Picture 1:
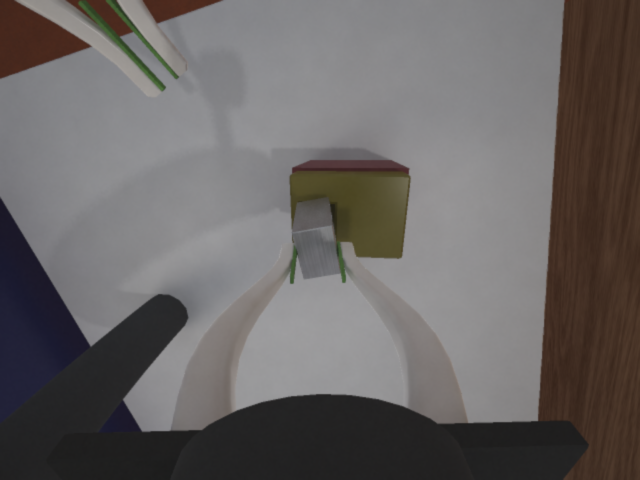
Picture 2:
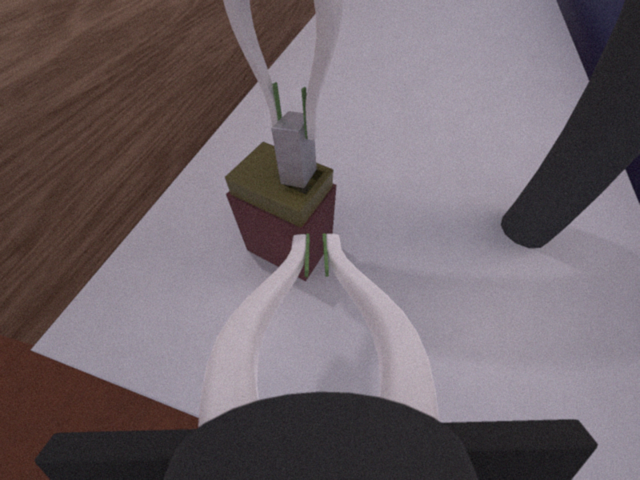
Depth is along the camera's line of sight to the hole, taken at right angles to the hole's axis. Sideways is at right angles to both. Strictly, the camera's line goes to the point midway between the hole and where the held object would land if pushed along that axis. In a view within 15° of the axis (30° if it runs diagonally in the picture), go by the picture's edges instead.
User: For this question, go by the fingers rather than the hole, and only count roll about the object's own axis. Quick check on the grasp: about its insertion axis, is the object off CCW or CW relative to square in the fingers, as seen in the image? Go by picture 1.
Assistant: CCW
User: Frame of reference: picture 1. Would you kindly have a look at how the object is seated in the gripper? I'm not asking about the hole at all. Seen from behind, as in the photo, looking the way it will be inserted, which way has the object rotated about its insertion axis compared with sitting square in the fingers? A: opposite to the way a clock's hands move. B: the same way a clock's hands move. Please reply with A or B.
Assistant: A
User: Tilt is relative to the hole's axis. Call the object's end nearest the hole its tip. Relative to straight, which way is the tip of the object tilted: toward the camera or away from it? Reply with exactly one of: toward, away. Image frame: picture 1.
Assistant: toward
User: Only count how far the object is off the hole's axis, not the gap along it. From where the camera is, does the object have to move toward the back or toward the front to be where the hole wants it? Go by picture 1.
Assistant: back
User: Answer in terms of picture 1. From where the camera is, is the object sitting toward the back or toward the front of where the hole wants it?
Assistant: front
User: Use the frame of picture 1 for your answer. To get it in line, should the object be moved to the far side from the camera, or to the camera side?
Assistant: To the far side from the camera, 6.2 mm.
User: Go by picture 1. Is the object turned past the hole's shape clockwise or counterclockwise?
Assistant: counterclockwise
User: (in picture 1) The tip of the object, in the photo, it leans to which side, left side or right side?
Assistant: left
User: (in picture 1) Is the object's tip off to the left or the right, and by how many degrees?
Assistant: The left, 9°
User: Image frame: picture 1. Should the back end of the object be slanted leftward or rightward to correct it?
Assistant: It should be slanted leftward.
